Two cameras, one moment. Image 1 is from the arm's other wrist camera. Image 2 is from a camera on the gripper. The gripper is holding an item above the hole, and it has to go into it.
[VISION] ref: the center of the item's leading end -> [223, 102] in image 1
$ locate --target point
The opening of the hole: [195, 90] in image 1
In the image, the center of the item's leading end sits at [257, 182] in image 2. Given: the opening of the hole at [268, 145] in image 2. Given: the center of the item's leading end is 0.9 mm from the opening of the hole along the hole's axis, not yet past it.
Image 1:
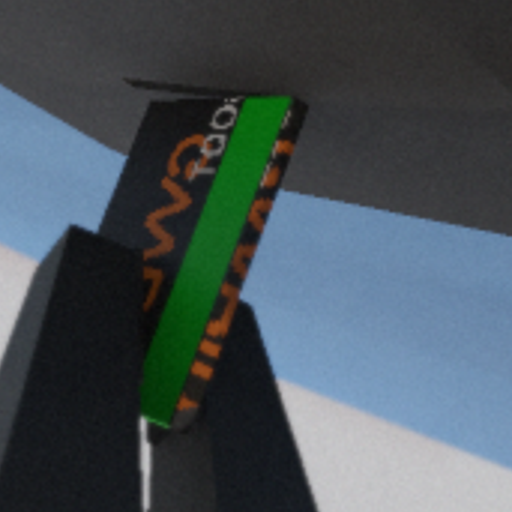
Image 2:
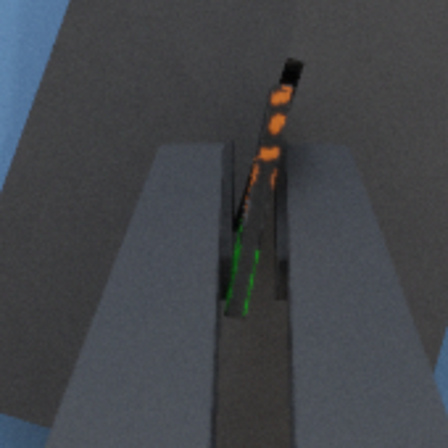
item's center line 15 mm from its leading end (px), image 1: [170, 238]
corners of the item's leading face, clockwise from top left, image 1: [150, 99], [294, 95], [309, 105], [164, 107]
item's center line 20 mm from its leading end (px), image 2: [258, 192]
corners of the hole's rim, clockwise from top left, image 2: [287, 57], [304, 62], [248, 236], [231, 230]
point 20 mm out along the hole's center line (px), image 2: [273, 139]
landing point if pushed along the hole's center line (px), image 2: [257, 182]
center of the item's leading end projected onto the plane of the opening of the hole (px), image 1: [227, 94]
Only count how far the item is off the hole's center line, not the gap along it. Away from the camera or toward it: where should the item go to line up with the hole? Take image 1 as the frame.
Away from it
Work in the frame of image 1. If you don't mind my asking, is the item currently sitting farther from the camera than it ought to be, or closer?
closer
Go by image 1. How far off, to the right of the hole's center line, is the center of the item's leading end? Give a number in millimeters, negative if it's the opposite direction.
+3.1
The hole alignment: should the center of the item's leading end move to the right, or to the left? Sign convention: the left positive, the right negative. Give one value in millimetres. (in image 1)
+3.1
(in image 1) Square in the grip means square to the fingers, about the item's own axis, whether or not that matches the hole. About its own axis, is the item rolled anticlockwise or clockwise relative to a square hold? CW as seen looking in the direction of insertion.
clockwise
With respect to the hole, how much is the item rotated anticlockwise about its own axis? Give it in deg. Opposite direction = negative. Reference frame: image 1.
+6
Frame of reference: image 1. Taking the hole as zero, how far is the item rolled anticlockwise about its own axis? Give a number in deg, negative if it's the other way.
+6
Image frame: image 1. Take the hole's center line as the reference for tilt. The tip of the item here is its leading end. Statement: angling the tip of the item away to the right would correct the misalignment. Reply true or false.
true
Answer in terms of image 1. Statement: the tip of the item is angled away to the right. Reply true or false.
false
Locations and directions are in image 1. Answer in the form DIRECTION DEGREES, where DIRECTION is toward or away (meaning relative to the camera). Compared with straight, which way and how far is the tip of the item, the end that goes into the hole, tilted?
away 2
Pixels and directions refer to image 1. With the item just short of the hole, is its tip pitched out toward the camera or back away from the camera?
Back away from the camera
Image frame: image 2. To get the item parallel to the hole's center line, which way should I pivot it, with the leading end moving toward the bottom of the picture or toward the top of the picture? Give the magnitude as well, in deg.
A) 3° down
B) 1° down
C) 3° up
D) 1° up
A
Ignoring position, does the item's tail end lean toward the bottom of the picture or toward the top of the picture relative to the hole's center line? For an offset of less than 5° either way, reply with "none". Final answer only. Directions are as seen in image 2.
none
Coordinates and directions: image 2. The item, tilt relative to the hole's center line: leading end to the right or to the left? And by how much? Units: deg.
1° right
